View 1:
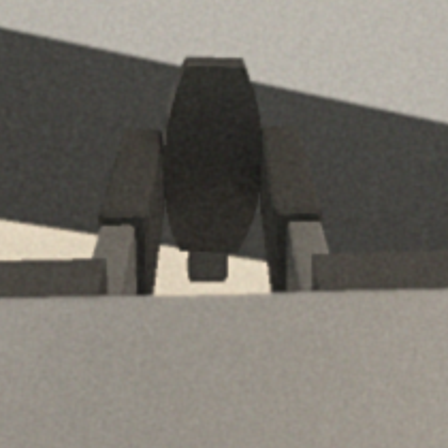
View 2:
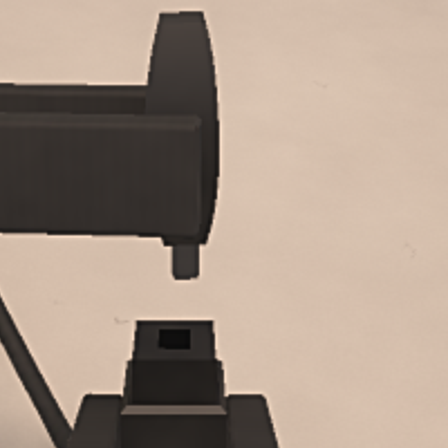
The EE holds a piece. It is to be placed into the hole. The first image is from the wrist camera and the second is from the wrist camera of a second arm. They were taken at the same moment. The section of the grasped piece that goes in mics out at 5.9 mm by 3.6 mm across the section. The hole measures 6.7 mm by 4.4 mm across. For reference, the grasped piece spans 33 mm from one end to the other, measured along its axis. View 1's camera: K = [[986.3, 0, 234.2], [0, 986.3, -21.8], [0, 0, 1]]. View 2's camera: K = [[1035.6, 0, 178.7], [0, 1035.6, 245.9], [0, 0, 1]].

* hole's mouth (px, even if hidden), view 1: (186, 353)
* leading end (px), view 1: (206, 278)
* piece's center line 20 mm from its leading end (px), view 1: (211, 149)
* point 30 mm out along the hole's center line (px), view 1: (182, 159)
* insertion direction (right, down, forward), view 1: [0.01, 0.99, 0.15]
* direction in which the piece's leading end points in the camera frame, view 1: [-0.04, 0.98, 0.17]
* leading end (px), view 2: (186, 272)
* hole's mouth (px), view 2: (174, 338)
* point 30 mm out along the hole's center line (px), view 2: (174, 124)
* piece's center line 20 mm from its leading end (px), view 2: (183, 123)
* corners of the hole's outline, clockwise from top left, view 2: (159, 329), (190, 329), (190, 349), (157, 348)
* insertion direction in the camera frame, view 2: [0.00, 0.95, 0.32]
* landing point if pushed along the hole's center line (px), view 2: (185, 348)
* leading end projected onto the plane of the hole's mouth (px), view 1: (208, 347)
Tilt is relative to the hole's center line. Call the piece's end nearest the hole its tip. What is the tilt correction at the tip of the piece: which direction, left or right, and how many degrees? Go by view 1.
Right, 3°
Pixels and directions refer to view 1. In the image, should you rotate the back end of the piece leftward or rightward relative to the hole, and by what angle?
Leftward, 3°
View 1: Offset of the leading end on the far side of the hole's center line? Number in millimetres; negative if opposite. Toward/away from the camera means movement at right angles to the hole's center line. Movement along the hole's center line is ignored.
1.7
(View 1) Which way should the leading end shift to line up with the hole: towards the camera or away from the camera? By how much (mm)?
towards, 1.7 mm
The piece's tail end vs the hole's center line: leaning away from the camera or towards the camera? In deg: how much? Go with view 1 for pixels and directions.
towards, 1°
